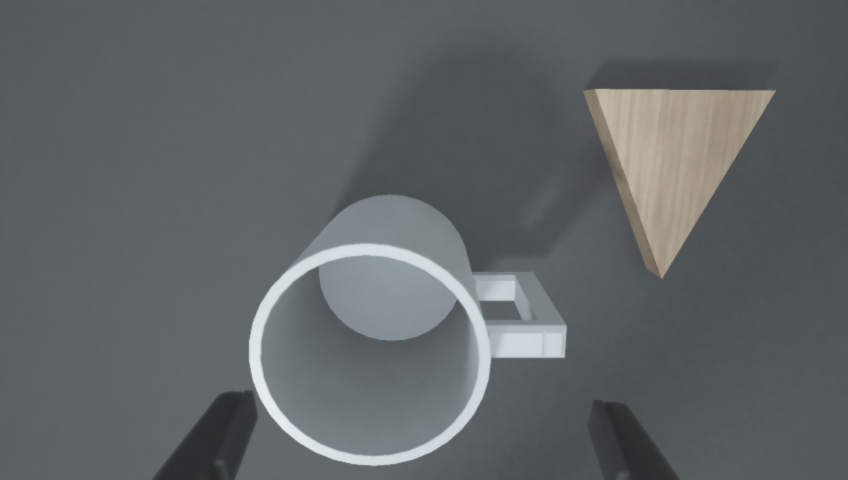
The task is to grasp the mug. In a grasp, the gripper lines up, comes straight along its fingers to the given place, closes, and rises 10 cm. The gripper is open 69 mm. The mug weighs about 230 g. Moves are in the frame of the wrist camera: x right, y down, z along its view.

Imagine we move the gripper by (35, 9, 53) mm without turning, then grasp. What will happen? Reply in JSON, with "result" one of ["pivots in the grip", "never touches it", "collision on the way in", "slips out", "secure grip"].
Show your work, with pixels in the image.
Open fingertips: (425, 378) and (648, 384)
Their height above the table: 103 mm
Way in: clear.
Between the pads: nothing. They close 6 mm short of it.
Answer: {"result": "never touches it"}
